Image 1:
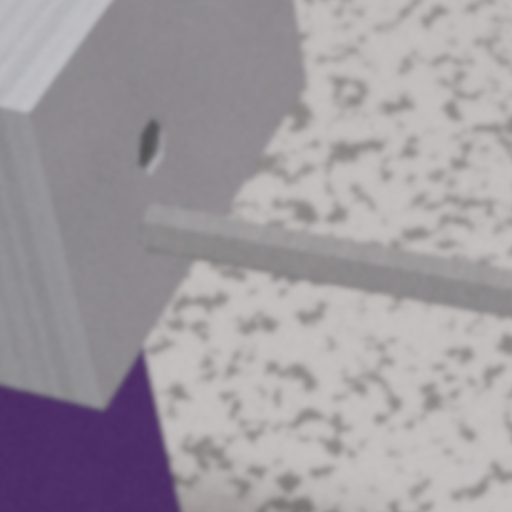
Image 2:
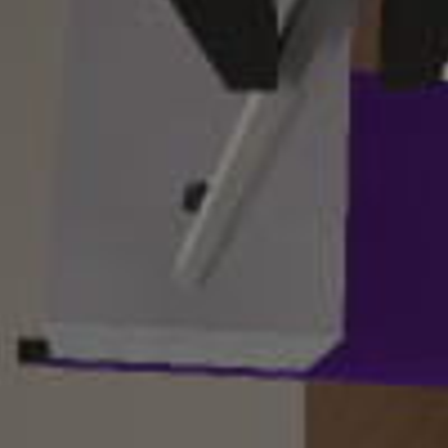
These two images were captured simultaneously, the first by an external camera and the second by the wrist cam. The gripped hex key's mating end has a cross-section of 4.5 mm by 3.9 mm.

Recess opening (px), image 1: [152, 144]
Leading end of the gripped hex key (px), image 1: [145, 226]
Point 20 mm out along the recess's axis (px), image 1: [349, 185]
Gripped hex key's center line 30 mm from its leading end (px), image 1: [471, 286]
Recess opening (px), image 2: [201, 197]
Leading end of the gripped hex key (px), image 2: [191, 273]
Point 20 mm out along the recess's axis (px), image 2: [217, 147]
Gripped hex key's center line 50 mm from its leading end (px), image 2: [286, 82]
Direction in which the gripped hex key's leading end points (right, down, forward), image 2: [-0.25, 0.15, 0.96]
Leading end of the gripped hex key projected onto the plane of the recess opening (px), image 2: [188, 282]
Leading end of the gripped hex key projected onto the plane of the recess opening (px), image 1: [96, 215]
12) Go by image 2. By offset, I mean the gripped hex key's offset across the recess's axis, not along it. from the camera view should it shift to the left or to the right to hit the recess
to the right
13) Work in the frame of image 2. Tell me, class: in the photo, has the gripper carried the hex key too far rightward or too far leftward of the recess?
It has carried it too far leftward.
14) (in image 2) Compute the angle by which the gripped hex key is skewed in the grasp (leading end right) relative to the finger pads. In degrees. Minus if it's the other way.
-14
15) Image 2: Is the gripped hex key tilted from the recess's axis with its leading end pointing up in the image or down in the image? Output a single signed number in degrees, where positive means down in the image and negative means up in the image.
6
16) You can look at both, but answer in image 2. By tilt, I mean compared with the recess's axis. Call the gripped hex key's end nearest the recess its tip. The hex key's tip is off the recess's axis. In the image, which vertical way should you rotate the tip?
Up
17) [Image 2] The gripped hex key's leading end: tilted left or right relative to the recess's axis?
Left
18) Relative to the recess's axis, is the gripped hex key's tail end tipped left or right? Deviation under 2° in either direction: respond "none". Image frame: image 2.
Right
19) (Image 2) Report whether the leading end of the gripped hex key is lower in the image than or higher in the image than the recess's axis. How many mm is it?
Lower, 11.0 mm
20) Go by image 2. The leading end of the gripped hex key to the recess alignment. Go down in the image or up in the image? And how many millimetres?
Up, 11.0 mm
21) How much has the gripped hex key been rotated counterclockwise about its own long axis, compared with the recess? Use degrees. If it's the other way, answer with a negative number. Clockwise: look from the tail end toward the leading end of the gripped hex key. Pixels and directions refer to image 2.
2
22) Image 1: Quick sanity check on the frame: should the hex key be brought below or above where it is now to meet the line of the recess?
Above
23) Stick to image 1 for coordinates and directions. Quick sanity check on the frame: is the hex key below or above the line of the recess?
Below
